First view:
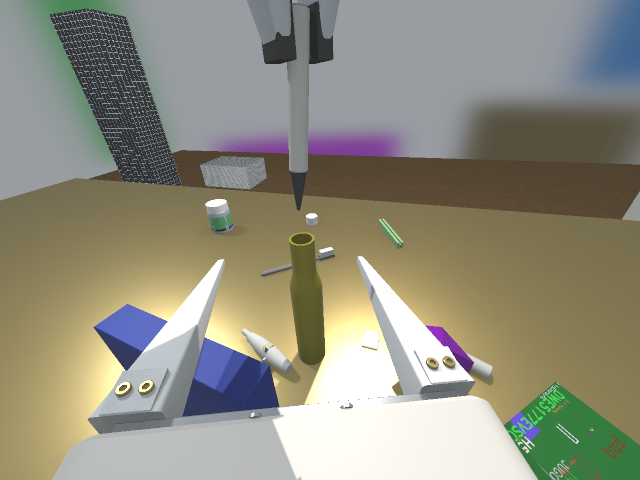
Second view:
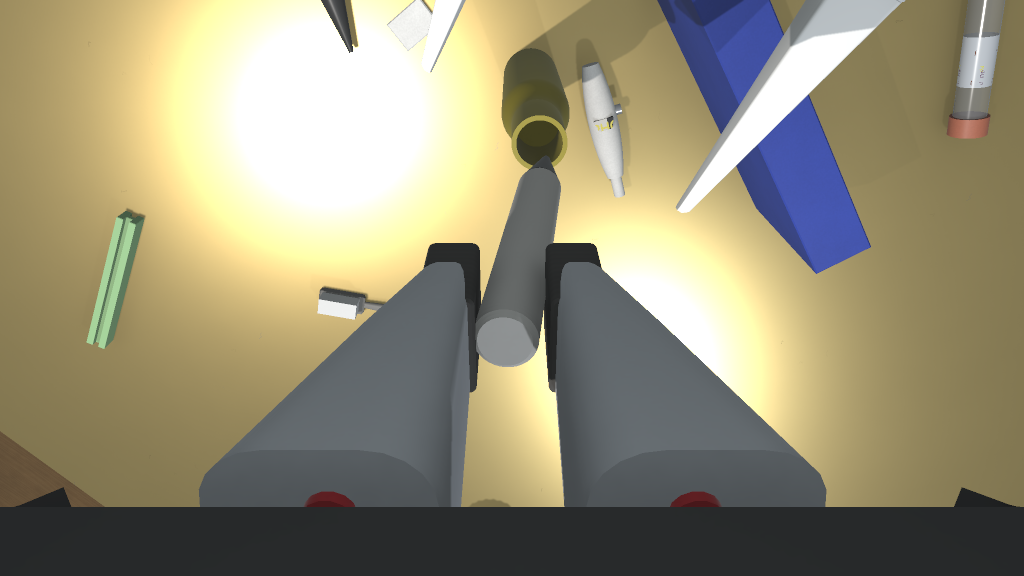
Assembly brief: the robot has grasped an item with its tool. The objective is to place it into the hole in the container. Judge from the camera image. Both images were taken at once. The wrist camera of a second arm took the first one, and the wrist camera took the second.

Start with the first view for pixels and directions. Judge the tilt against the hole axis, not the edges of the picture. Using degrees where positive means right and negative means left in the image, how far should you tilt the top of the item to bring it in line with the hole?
-5°
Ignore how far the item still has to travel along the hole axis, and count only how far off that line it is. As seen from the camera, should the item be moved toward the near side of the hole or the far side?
far
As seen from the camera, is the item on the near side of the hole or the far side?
near
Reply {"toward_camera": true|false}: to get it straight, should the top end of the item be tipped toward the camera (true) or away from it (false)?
{"toward_camera": true}
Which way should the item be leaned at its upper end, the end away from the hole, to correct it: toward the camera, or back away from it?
Toward the camera
